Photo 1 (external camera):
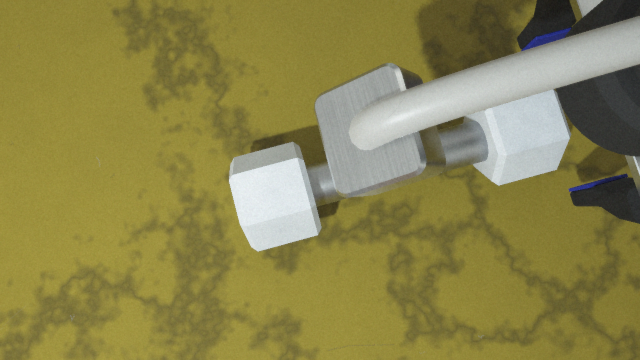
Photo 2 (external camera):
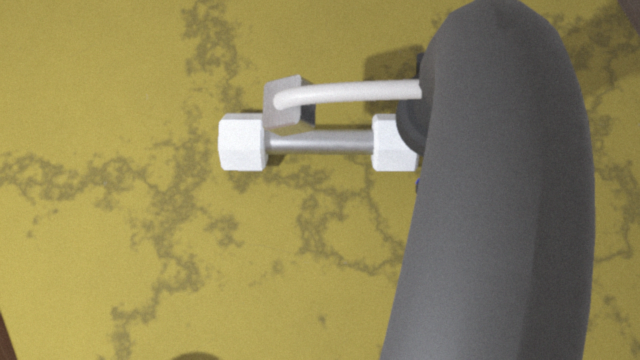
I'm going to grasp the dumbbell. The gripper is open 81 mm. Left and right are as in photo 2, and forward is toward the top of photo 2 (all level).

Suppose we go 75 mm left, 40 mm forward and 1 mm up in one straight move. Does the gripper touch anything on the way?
Yes
